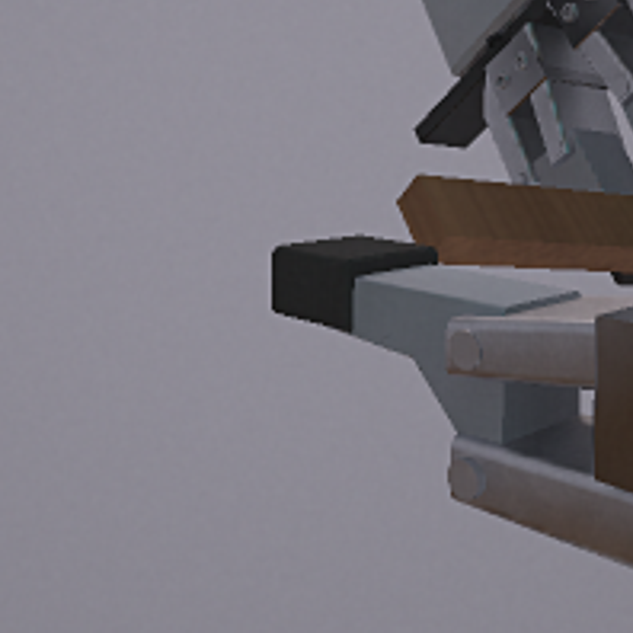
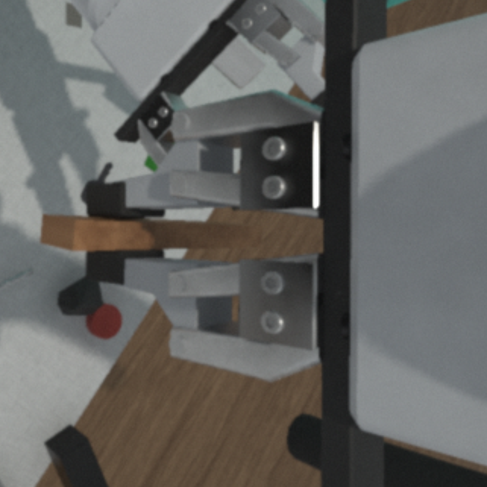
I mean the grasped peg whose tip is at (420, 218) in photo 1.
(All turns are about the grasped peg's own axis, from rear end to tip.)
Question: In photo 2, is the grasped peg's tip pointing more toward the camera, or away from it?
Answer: Away

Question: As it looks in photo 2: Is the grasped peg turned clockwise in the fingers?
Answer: Yes
